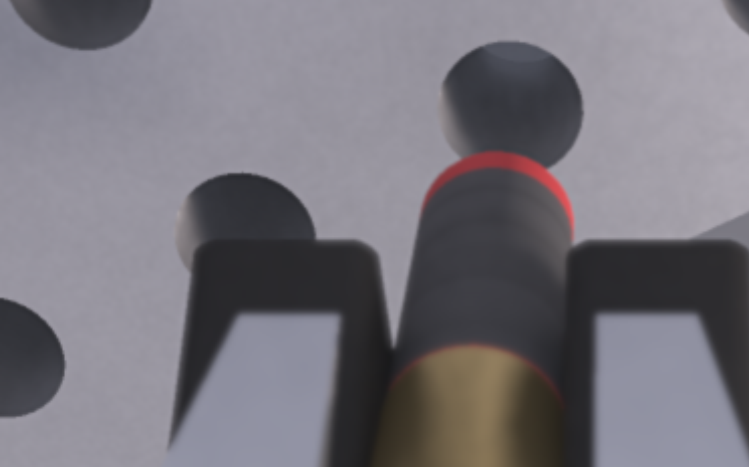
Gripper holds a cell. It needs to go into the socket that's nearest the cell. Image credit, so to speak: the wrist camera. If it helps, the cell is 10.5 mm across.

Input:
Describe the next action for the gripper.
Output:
It's lined up and straight, so slide it straight in.
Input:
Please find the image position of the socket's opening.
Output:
(510, 110)
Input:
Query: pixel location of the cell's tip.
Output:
(497, 220)
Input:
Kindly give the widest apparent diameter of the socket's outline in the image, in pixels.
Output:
146 px
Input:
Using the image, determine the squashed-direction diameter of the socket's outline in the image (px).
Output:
136 px
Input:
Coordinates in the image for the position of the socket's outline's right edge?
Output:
(582, 119)
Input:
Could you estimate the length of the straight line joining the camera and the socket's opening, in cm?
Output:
16.3 cm
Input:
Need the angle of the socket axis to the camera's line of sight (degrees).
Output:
21°
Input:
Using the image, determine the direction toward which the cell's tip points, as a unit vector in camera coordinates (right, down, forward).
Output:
[0.00, -0.46, 0.89]
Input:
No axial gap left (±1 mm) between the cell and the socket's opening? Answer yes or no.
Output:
no
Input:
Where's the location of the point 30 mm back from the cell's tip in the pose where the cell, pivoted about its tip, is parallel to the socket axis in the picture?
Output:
(472, 440)
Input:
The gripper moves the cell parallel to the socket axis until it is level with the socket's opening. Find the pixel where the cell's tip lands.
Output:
(509, 113)
